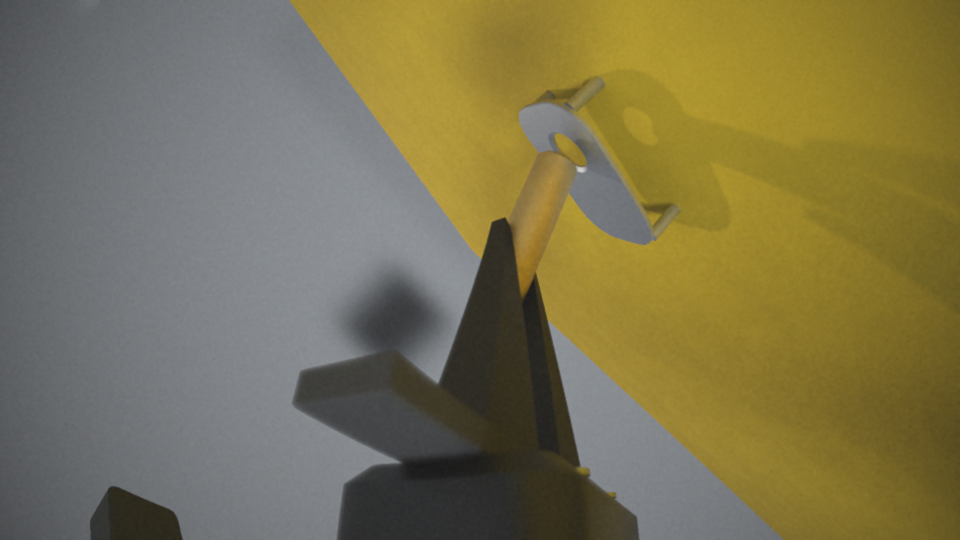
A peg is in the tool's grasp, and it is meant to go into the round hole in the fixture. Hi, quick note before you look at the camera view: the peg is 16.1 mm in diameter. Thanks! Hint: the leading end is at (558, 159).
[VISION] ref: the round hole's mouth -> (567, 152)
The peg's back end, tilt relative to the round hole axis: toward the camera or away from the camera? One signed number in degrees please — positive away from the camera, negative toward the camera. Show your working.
If it were straight, the peg would be seen about 68° from end-on
It's seen about 64° from end-on
Its back end leans 68 - 64 = 4° toward the camera, so its leading end points away from the camera
So: -4

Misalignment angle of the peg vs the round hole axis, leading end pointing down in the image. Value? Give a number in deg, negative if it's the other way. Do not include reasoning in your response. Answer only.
-21

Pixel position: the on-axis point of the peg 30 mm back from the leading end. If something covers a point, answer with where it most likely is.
(528, 231)

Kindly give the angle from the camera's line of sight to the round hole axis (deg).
66°

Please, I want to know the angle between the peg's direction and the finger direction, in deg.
40°

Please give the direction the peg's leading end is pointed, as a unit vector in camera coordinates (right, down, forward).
[0.41, -0.90, 0.14]

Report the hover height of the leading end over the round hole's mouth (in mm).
5.2 mm

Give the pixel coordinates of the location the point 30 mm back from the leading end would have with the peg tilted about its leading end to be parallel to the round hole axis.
(502, 214)

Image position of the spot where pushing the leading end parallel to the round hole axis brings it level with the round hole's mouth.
(567, 151)
